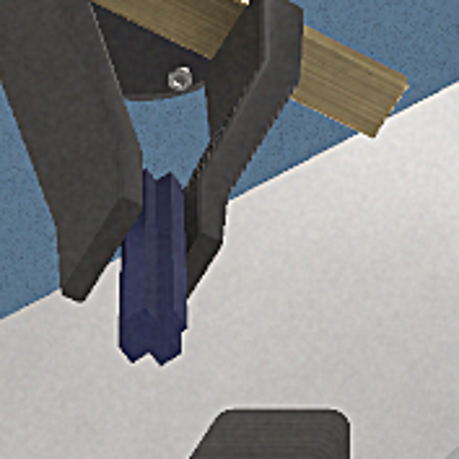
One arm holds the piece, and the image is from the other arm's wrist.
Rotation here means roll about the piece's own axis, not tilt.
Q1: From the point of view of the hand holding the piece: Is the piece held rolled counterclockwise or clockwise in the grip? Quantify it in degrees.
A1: counterclockwise, 27.1°
